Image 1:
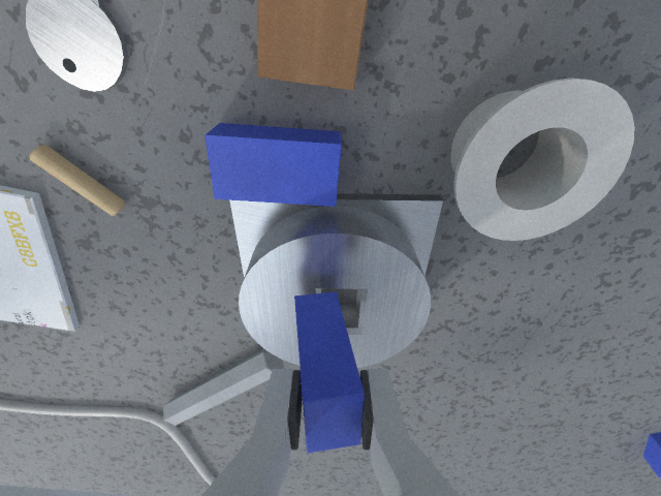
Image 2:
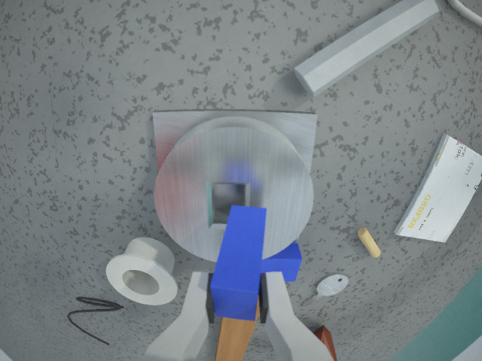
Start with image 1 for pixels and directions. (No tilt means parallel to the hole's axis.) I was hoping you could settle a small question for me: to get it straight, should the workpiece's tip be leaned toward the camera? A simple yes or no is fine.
Yes
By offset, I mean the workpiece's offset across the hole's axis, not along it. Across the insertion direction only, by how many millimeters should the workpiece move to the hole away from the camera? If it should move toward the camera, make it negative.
+5 mm
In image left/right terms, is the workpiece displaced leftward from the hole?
Yes
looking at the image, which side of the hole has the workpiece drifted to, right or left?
left
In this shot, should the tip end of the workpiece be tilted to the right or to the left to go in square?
It should be tilted to the right.
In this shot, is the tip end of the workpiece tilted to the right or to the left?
It's tilted to the left.
